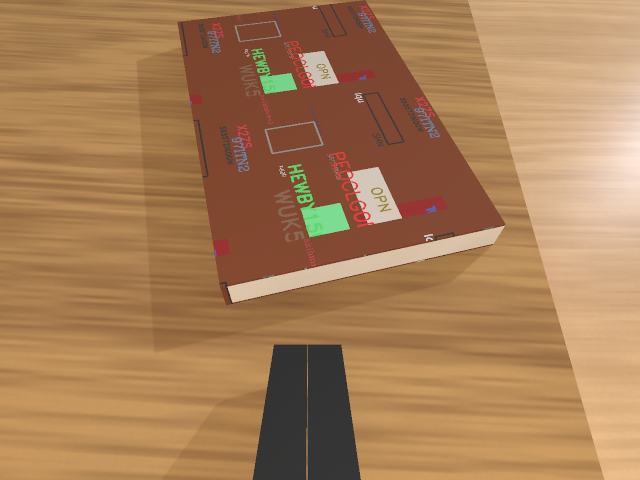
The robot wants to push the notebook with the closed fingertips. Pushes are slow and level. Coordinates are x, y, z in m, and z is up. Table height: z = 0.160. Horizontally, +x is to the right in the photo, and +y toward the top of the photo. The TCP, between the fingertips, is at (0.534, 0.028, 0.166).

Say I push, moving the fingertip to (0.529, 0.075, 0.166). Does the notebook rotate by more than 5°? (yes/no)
no

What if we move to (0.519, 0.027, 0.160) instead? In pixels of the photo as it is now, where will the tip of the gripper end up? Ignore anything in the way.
(255, 370)
